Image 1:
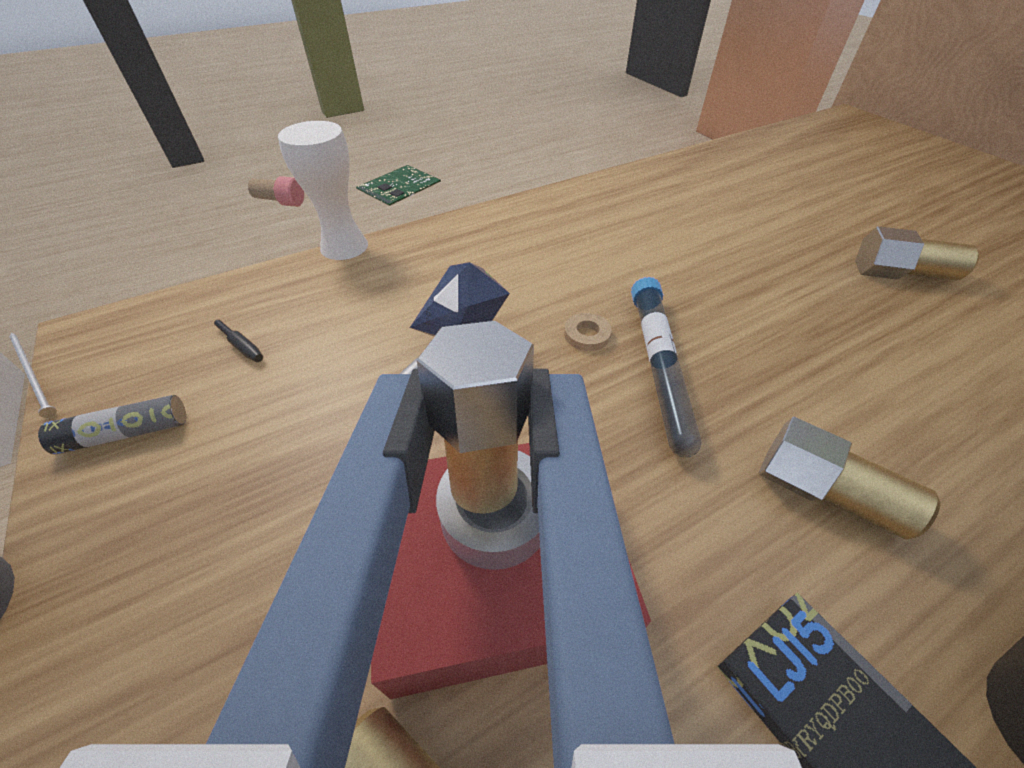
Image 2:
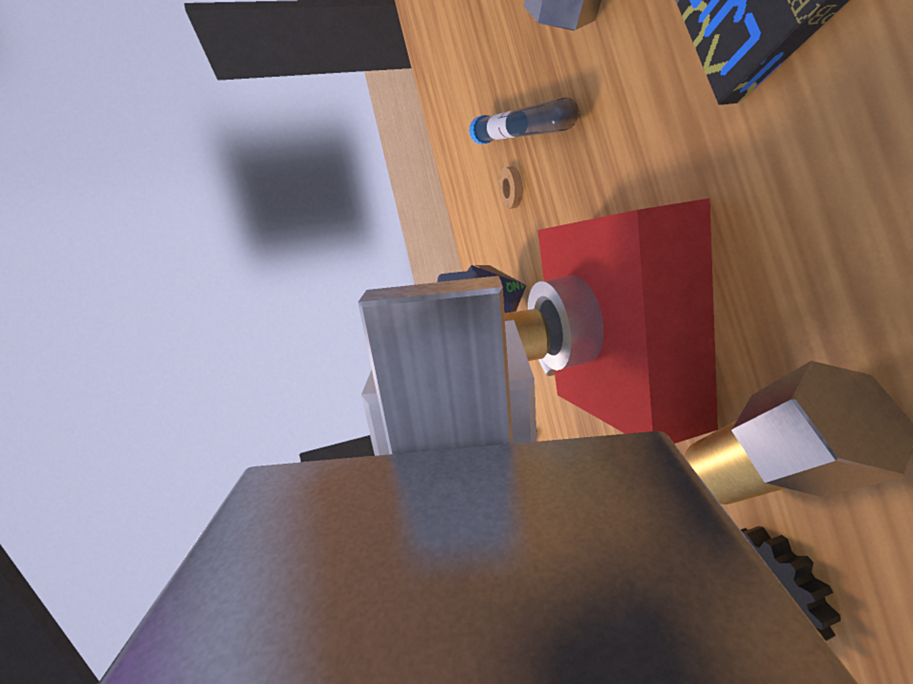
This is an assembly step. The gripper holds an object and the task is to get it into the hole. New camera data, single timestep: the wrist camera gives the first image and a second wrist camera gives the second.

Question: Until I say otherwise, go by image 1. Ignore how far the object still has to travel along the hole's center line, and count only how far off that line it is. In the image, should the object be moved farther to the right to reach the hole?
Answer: Yes
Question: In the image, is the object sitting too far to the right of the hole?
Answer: No
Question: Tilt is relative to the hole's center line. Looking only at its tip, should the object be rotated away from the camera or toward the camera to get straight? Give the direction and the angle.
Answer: Away from the camera, 8°
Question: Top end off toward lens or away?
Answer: away
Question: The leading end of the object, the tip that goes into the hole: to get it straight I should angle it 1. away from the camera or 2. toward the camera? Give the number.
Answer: 1
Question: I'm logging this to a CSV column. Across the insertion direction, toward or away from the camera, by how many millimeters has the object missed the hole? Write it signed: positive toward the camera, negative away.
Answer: -1.7
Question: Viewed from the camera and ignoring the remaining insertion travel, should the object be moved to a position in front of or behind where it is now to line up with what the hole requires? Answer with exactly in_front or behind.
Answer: in_front
